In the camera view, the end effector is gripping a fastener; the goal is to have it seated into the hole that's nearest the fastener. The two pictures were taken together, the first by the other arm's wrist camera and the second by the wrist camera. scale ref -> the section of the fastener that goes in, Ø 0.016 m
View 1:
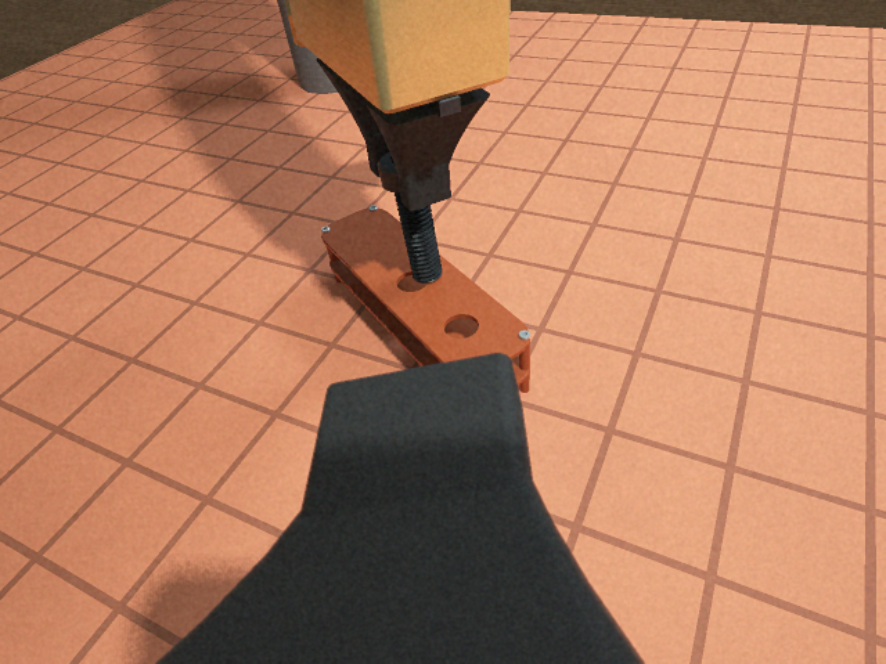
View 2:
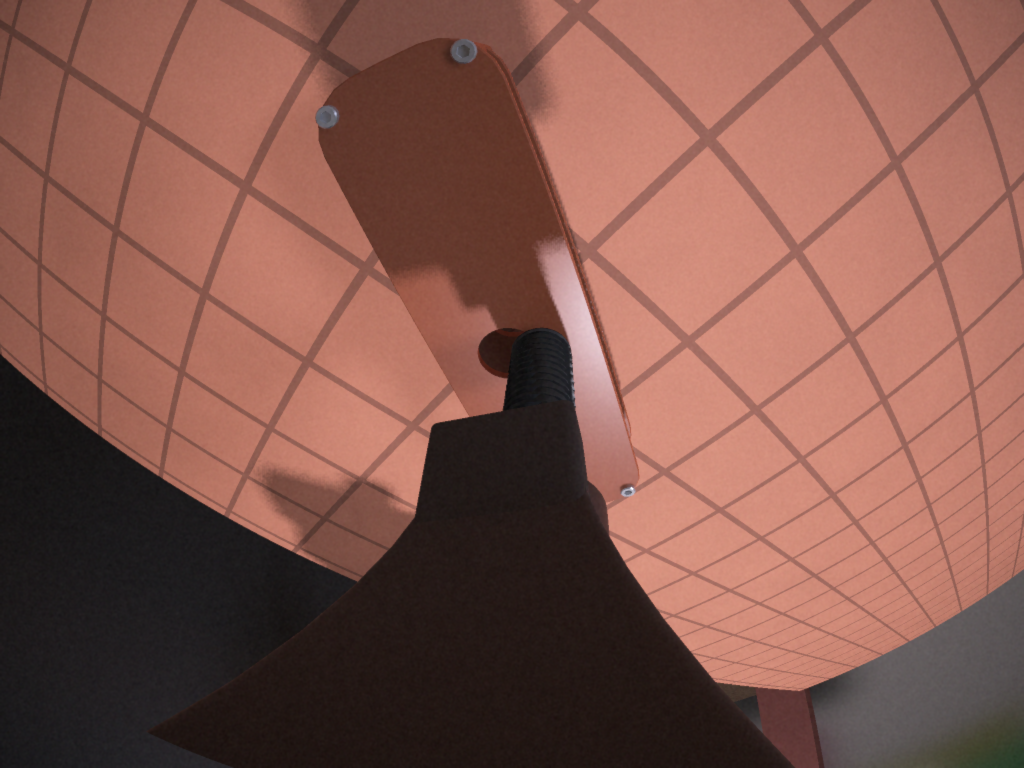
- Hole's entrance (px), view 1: [412, 281]
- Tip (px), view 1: [427, 275]
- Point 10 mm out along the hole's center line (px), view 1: [409, 266]
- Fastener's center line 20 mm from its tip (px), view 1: [421, 241]
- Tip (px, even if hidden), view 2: [541, 353]
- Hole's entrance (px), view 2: [508, 354]
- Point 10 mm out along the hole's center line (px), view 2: [506, 378]
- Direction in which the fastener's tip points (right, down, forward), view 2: [0.06, -0.56, 0.83]
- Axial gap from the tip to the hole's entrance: 1 mm
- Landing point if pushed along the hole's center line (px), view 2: [541, 351]
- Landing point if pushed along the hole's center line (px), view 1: [428, 276]

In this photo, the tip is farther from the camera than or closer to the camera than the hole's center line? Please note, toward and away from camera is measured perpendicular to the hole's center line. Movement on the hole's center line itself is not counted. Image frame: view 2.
Closer

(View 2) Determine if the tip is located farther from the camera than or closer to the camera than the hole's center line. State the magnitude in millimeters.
1 mm closer

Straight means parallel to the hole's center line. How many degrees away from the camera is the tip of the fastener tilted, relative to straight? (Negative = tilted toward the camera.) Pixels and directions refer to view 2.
5°

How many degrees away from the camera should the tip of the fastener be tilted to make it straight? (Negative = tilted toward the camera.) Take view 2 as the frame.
-5°

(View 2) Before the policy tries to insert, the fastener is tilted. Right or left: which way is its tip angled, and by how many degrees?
Right, 2 degrees

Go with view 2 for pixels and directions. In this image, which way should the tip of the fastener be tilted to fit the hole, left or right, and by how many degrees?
Left, 2 degrees
